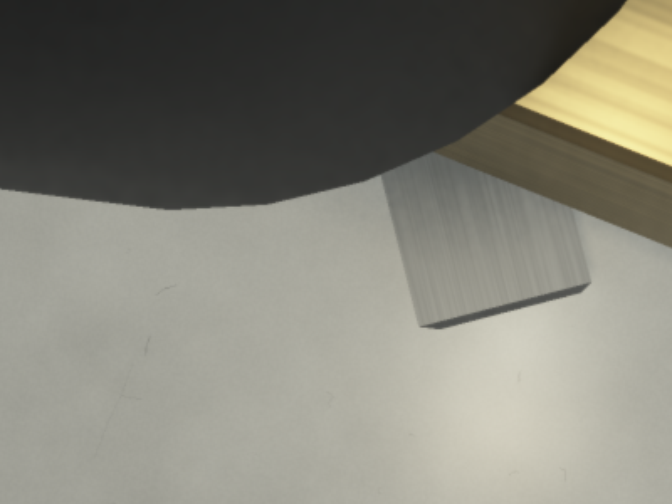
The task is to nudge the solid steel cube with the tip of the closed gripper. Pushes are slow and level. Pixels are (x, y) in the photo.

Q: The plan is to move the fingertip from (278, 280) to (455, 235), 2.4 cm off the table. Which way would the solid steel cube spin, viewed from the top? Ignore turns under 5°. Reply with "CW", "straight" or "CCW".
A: straight
